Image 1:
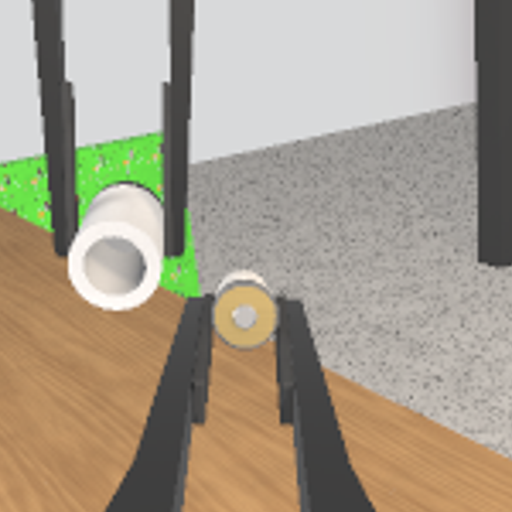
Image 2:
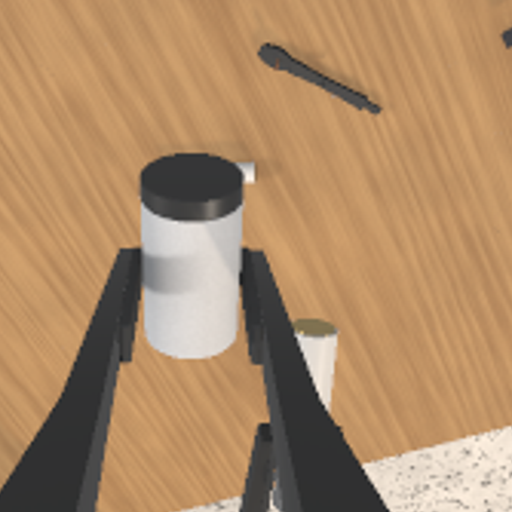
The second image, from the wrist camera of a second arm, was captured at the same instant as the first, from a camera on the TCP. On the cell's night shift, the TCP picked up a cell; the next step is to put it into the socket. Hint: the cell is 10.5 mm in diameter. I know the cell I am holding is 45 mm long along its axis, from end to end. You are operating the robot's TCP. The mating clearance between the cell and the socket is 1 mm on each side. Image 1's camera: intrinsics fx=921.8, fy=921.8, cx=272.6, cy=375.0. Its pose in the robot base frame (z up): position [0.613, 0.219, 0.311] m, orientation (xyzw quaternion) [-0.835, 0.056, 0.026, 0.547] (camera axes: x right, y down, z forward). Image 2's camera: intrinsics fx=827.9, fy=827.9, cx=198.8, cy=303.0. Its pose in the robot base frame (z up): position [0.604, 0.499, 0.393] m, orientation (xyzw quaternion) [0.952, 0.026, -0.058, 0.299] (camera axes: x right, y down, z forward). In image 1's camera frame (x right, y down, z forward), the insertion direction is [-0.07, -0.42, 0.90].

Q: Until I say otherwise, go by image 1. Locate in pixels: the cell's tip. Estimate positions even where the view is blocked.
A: [242, 296]
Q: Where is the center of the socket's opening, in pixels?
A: [114, 266]
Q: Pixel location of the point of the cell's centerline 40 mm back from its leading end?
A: [244, 314]
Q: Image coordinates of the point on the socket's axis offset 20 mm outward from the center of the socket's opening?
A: [105, 301]
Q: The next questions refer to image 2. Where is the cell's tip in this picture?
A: [313, 326]
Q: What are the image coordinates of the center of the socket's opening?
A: [190, 329]
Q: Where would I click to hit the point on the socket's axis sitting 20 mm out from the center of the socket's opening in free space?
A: [190, 402]
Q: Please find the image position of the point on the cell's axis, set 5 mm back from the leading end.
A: [310, 348]
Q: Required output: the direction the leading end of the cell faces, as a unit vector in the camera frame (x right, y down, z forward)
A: [0.04, -0.94, -0.35]
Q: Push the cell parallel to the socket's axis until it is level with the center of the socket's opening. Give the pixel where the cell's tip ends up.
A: [314, 314]
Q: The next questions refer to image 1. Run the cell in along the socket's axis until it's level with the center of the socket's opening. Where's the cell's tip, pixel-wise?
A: [242, 291]
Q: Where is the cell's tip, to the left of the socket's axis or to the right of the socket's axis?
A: right
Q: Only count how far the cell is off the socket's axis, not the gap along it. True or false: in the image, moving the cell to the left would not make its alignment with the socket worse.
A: True
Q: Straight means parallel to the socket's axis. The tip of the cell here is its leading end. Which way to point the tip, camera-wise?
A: Toward the camera.
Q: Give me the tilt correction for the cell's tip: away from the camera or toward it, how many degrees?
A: Toward the camera, 16°
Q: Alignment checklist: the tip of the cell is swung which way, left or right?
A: right
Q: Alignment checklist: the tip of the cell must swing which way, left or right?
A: left
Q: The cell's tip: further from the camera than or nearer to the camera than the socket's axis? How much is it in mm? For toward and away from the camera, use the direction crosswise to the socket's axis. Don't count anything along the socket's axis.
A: further, 3.0 mm
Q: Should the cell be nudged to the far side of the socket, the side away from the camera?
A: No
